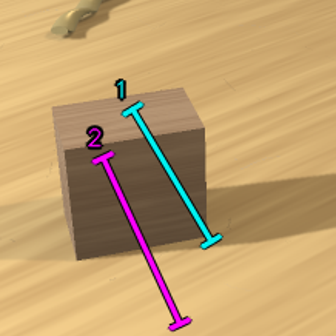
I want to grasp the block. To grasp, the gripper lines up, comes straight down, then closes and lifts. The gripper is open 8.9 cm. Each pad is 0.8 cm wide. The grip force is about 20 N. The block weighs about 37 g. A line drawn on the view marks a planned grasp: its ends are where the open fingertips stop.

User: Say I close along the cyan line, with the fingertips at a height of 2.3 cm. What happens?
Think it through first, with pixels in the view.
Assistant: Open fingertips: (132, 109) and (211, 241)
Way in: clear.
The fingers overlap it by 2.2 cm from their tips.
Width at the pads: 2.9 cm
Once gripped, the pads press on it about 5° from head-on.
Weight: about 37 g
Center of mass: (130, 172), 1.3 cm horizontally from the middle of where it's gripped
The pads can hold that.
Answer: It's held firmly, and lifts cleanly.
